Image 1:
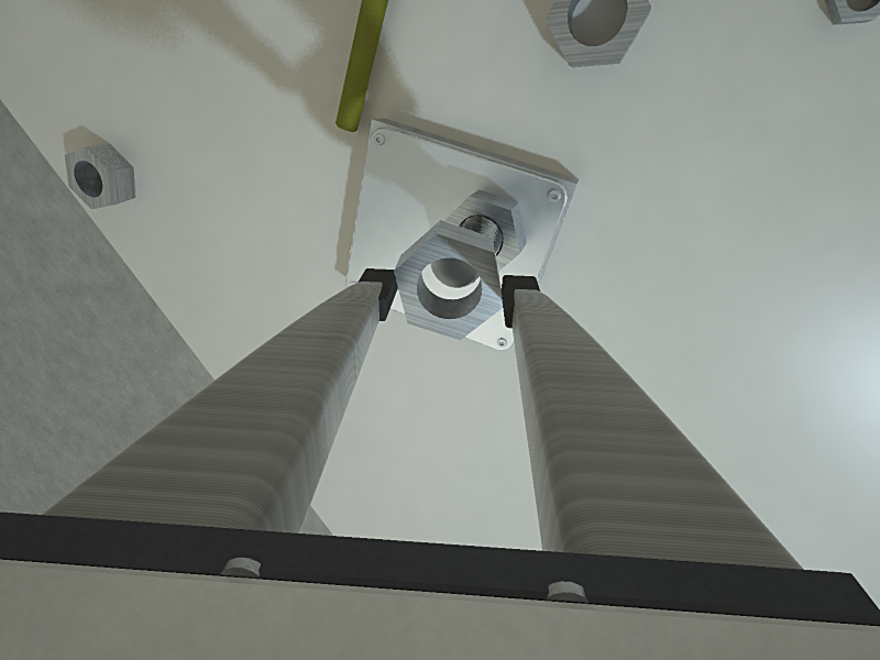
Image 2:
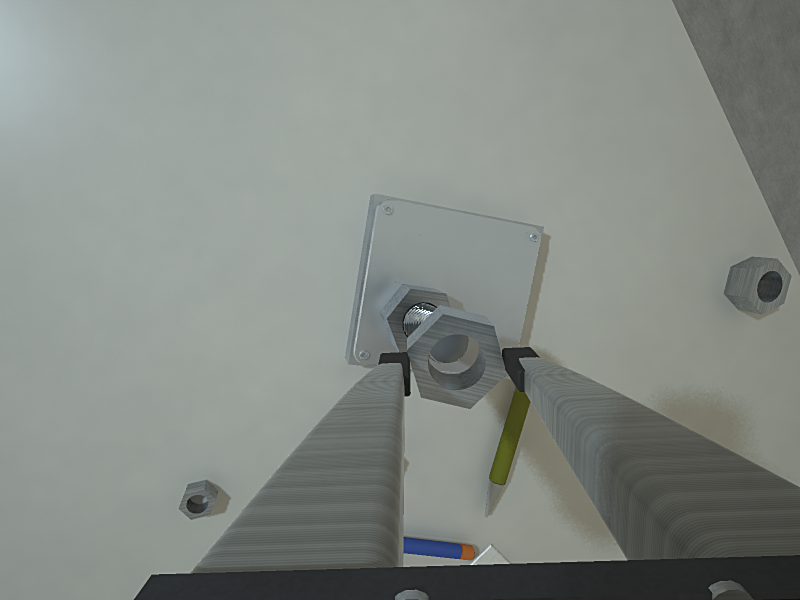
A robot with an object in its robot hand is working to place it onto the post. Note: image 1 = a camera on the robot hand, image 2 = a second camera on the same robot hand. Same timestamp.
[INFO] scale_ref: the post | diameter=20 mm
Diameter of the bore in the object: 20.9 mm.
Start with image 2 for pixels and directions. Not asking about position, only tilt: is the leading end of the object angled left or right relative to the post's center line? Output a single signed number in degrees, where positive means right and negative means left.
+15
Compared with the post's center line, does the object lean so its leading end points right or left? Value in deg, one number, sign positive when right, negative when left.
+15
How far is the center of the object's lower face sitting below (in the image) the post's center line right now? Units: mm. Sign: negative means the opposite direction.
+0.2
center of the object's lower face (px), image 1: (451, 271)
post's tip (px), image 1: (454, 263)
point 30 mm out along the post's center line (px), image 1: (426, 291)
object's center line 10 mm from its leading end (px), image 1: (450, 281)
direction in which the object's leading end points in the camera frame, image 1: [0.06, -0.44, 0.90]
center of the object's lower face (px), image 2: (452, 348)
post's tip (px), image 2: (448, 342)
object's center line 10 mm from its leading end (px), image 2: (454, 356)
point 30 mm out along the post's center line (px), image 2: (477, 363)
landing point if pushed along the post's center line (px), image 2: (444, 342)
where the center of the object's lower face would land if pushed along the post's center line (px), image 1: (459, 264)
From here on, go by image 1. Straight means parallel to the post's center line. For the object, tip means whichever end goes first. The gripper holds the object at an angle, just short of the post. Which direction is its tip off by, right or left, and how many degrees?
Left, 15 degrees
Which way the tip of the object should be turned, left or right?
It should be turned to the right.
